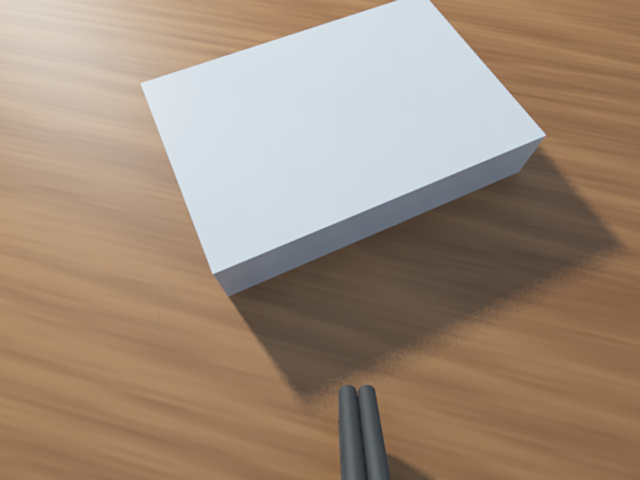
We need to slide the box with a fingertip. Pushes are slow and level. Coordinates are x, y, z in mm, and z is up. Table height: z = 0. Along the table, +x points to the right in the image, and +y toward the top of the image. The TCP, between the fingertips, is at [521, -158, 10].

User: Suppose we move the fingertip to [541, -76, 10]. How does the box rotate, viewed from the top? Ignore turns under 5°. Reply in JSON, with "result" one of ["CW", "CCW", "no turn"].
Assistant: {"result": "CCW"}

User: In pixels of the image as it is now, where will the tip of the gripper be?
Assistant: [402, 168]

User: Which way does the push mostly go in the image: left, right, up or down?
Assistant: up

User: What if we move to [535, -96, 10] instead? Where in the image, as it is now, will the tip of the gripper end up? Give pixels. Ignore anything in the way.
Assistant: [388, 216]
